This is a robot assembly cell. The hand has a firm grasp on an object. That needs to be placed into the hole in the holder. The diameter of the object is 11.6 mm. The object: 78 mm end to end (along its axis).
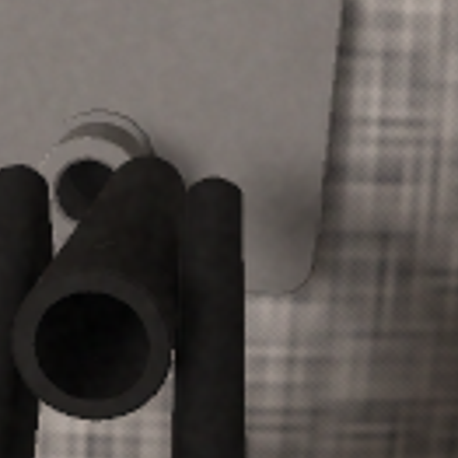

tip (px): [147, 194]
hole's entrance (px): [88, 193]
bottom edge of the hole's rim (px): [89, 225]
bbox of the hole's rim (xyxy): [55, 160, 122, 225]
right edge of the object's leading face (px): [186, 194]
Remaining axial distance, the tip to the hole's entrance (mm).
Unclear from nearly end-on: roughly 27 to 46 mm. A side view would settle it.
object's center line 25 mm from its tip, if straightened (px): [143, 230]
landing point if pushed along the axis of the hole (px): [150, 158]
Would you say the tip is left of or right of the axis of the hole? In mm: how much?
right, 12 mm
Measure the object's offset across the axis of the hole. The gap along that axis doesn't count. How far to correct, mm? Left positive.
12 mm
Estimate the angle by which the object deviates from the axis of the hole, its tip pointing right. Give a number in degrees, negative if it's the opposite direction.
2
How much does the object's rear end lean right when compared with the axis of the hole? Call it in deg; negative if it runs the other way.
-2
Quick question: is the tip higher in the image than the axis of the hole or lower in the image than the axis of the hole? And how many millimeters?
higher, 7 mm
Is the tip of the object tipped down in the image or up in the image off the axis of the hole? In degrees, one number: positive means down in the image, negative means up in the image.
2
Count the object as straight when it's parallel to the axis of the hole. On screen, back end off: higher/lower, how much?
Higher, 2°
